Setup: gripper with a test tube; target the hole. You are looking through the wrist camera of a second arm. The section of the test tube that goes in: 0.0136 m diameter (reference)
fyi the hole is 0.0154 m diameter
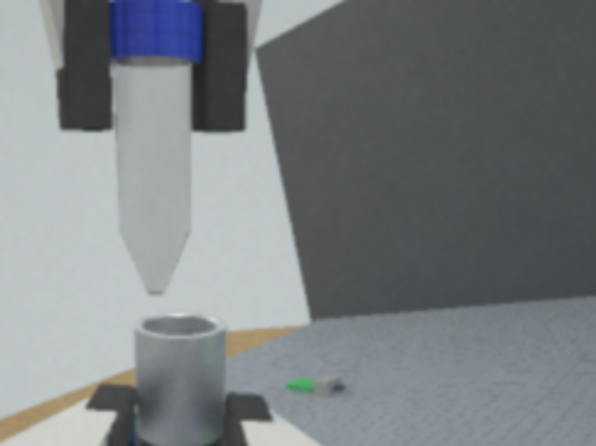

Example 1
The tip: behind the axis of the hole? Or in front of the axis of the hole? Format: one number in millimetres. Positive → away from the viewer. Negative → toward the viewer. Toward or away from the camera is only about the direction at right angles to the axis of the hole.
-2.1
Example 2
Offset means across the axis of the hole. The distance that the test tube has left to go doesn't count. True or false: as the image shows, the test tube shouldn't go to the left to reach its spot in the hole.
True
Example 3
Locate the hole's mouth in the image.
[179, 323]
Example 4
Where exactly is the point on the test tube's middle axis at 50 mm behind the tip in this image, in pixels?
[151, 10]
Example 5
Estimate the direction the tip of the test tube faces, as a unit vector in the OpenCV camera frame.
[0.00, 0.95, 0.30]
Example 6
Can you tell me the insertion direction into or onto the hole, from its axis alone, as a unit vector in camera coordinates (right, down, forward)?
[0.00, 0.95, 0.30]
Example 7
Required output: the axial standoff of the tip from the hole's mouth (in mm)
6.9 mm
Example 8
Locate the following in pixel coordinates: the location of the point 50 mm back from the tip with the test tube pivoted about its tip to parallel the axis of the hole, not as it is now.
[151, 10]
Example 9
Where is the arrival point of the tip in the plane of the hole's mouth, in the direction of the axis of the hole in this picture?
[156, 326]
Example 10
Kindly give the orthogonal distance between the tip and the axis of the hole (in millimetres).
5.1 mm
